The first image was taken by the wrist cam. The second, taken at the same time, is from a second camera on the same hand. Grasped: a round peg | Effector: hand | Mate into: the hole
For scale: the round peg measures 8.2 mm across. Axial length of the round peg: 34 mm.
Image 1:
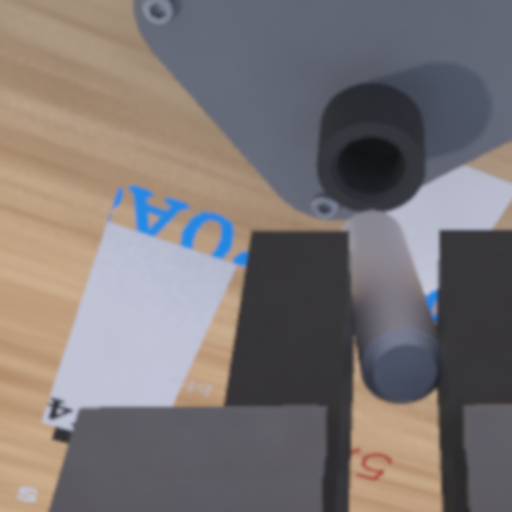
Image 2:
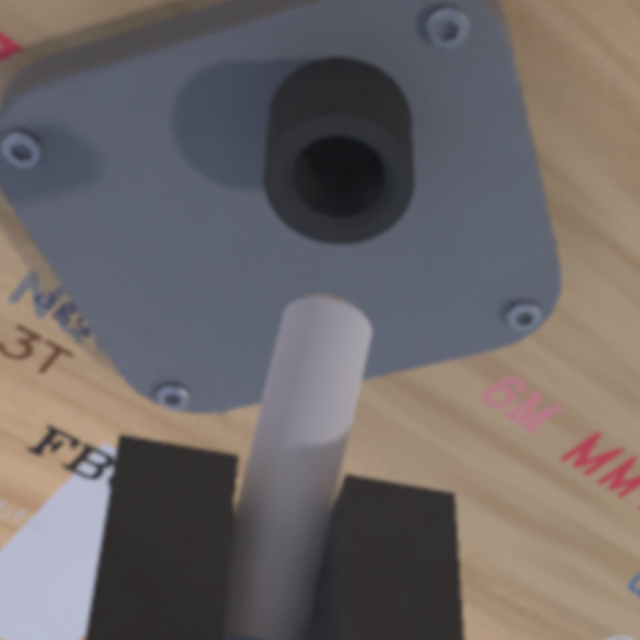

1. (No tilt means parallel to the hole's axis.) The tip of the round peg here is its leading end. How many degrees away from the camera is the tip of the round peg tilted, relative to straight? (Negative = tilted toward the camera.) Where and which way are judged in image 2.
-16°

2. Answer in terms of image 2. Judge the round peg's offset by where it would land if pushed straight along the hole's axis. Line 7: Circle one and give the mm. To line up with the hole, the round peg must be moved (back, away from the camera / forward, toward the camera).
Forward, toward the camera, 2 mm

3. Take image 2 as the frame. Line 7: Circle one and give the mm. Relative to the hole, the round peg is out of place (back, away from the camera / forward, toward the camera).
Back, away from the camera, 2 mm

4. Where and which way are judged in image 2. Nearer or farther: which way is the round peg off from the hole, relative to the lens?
Farther

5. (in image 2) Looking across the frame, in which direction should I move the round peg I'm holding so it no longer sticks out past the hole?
To the right.

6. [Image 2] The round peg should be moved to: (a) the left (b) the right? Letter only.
b

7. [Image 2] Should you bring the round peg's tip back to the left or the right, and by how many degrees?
The left, 10°

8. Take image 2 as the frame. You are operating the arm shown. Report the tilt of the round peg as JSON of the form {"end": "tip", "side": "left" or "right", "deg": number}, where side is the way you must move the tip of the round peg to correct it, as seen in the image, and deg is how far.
{"end": "tip", "side": "left", "deg": 10}

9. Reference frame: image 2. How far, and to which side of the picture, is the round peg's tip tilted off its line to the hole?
10° to the right
